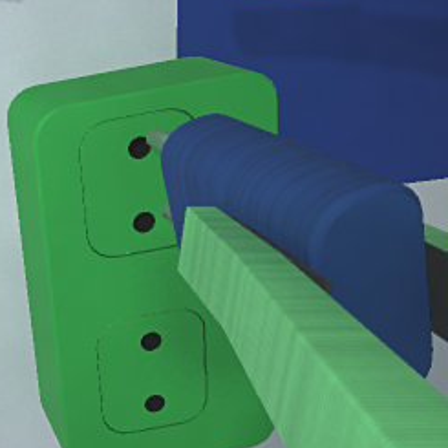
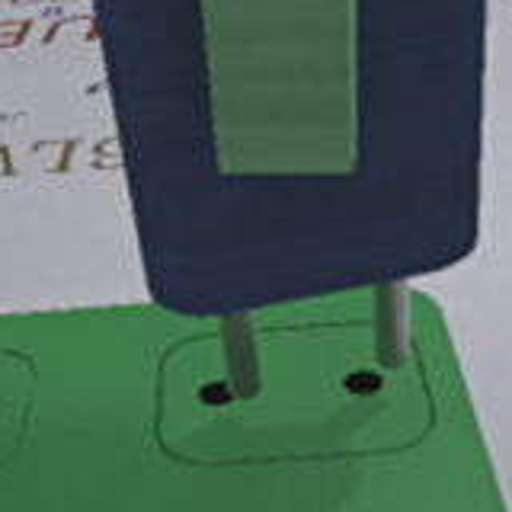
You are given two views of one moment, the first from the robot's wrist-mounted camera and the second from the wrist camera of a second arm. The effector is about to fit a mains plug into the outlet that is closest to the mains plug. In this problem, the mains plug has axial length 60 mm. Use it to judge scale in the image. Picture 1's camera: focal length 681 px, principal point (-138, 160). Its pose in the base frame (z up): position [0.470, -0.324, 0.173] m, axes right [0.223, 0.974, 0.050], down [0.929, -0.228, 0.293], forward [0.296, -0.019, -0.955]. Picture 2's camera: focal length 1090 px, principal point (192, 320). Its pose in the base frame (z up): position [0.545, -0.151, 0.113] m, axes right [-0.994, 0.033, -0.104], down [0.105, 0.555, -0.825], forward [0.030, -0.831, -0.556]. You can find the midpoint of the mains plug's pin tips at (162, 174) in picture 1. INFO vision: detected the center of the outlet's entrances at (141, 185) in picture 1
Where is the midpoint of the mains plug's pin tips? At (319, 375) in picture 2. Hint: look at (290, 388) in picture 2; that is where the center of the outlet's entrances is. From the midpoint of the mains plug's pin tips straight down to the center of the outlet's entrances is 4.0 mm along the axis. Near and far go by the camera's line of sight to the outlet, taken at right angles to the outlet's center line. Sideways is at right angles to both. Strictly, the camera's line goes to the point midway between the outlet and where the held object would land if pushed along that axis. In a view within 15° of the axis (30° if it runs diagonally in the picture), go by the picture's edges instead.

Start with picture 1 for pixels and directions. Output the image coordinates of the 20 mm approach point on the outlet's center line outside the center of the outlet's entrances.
(184, 217)
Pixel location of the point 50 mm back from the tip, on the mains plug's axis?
(327, 275)
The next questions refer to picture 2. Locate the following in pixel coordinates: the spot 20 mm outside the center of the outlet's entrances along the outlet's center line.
(281, 257)
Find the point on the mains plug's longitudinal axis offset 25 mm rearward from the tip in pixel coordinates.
(305, 207)
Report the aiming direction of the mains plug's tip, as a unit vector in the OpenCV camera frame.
[0.13, 0.79, 0.60]
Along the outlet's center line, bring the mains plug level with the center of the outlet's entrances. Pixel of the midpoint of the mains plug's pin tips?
(320, 400)
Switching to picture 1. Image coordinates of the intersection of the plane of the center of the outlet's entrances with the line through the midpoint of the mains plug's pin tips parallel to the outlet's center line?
(154, 168)
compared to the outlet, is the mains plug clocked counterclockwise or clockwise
counterclockwise
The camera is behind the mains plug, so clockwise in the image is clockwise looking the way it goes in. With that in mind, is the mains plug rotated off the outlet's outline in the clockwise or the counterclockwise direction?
It's rotated off in the counterclockwise direction.
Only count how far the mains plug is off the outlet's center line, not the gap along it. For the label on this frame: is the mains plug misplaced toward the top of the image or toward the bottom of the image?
Top
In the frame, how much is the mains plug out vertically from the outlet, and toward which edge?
4.8 mm, toward the top edge
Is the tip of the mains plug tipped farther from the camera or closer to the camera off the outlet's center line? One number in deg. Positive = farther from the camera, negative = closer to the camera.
-3
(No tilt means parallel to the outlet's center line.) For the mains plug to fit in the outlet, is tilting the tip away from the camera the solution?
Yes
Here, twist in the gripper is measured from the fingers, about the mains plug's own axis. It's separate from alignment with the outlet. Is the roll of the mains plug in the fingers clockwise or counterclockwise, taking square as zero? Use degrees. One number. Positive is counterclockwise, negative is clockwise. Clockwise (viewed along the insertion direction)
19
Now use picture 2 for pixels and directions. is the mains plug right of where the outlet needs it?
yes
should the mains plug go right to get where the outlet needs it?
no
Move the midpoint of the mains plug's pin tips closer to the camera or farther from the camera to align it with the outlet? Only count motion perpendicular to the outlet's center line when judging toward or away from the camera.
Farther
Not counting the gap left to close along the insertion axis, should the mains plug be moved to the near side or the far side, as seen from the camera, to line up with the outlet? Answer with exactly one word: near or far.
far
